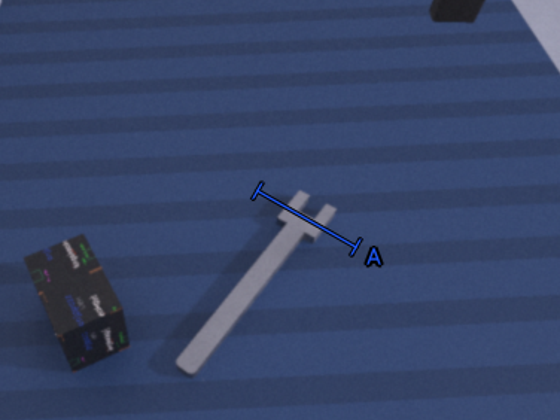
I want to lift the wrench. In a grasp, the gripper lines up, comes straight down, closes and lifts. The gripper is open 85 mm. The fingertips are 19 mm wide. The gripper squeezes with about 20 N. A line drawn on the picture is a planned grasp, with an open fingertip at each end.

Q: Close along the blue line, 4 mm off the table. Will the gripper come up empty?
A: No.
